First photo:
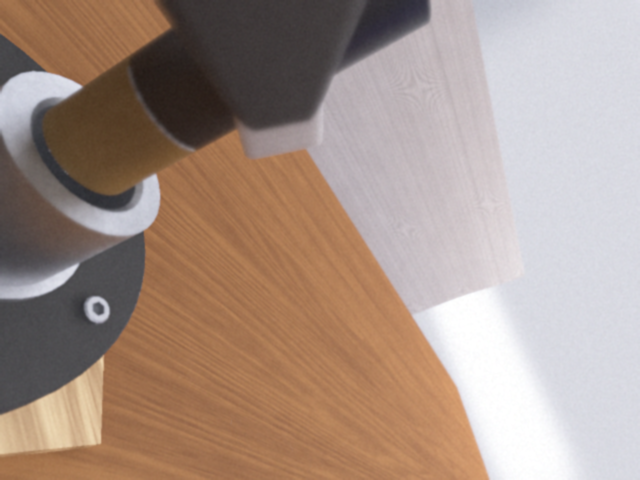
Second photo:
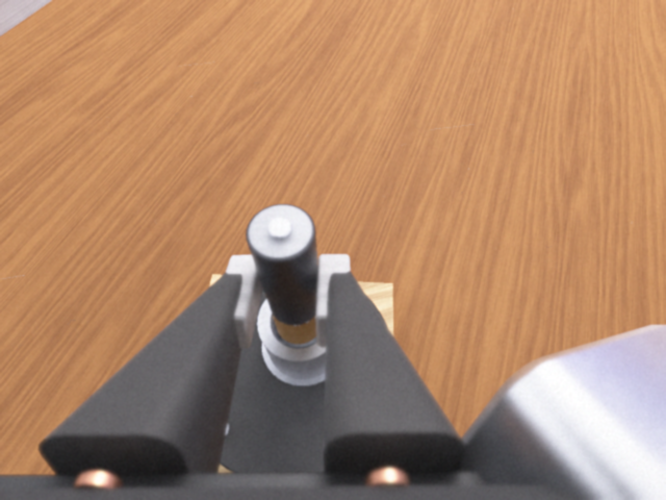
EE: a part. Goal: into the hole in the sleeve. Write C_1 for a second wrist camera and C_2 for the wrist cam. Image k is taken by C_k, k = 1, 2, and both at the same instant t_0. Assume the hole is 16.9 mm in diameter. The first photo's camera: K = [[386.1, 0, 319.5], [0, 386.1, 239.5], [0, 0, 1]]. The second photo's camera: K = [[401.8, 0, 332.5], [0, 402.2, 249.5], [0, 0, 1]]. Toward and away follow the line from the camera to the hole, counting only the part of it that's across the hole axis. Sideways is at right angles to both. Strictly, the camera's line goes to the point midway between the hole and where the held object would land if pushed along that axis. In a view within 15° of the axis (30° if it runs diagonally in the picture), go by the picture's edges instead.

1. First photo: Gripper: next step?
It's lined up and straight, so push it straight in.
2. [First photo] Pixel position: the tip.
(89, 151)
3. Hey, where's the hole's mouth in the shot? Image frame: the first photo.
(94, 155)
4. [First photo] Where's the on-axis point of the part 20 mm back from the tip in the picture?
(197, 86)
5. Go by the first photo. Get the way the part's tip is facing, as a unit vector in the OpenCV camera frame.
[-0.89, 0.38, 0.26]
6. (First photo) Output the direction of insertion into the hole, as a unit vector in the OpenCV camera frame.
[-0.89, 0.38, 0.26]
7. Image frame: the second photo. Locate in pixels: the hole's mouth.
(299, 319)
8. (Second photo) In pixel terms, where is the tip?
(299, 322)
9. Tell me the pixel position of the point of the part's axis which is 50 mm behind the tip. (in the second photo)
(280, 230)
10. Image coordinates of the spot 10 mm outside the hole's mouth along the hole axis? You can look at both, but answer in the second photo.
(297, 306)
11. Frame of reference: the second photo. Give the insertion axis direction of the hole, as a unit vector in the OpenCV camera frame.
[0.01, 0.53, 0.85]
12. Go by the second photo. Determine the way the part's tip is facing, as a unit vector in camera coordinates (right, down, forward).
[0.01, 0.53, 0.85]
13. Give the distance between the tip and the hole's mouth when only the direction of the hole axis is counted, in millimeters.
0.2 mm
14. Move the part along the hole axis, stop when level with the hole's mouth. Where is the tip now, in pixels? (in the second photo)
(299, 322)
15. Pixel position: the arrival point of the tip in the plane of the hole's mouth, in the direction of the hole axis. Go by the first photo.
(88, 152)
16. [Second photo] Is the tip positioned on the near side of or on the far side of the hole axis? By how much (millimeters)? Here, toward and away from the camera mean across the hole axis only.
Near side, 1.0 mm
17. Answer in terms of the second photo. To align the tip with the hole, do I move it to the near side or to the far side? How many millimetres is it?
Far side, 1.0 mm
